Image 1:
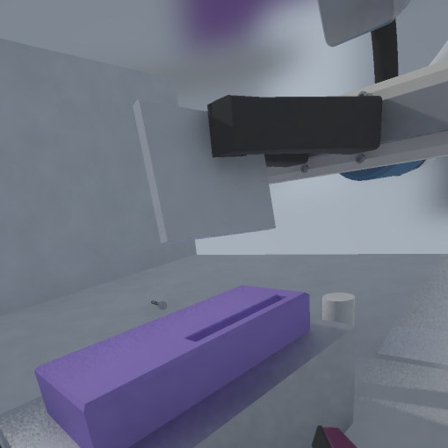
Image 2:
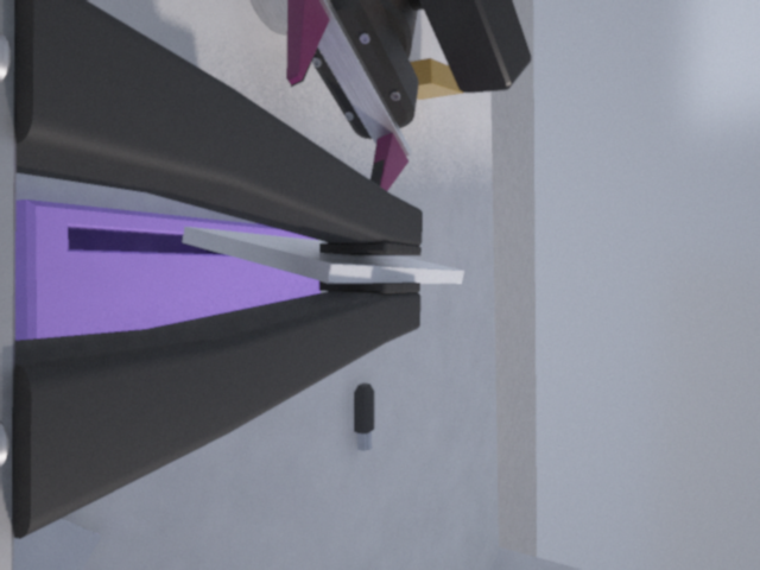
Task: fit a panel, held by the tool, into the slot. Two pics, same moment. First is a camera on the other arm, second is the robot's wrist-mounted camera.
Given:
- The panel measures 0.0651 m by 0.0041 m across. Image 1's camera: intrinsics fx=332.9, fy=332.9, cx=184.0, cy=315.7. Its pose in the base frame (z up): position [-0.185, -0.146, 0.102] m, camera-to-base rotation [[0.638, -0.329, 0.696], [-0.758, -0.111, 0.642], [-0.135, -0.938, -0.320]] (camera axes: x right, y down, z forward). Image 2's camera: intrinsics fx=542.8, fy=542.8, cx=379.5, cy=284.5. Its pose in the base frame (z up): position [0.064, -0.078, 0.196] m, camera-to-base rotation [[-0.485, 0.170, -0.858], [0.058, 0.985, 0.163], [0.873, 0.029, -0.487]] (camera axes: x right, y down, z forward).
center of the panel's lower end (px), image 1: (225, 235)
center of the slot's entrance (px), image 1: (242, 314)
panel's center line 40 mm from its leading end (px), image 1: (208, 136)
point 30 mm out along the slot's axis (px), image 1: (237, 250)
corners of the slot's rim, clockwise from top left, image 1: (185, 337), (277, 294), (288, 295), (195, 341)
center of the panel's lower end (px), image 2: (274, 242)
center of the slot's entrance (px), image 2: (170, 243)
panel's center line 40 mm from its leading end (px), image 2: (381, 268)
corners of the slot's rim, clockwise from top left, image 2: (69, 225), (243, 238), (243, 255), (69, 249)
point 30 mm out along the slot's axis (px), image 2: (239, 242)
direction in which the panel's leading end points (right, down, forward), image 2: [-0.82, -0.22, 0.54]
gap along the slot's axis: 38 mm
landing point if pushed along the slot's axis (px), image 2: (186, 243)
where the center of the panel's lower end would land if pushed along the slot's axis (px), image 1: (233, 318)
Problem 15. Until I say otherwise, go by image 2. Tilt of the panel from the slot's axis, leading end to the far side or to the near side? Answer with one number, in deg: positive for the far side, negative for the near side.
5
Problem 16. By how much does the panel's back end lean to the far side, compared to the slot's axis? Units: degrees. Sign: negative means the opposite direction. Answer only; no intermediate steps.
-5
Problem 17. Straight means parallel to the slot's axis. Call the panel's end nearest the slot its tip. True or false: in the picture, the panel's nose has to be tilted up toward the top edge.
False
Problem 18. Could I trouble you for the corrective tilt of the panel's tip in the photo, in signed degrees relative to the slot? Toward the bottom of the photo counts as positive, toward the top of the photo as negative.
+10°
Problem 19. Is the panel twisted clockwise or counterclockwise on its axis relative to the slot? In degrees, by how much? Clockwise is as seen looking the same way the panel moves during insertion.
clockwise, 1 degree
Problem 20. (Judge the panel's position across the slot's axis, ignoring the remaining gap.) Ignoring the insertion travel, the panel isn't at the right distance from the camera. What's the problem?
It's too far from the camera.
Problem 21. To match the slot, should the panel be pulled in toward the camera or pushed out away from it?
Pulled in
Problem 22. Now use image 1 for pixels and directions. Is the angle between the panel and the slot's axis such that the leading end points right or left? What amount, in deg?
right, 5 degrees
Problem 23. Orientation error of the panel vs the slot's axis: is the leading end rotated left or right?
right
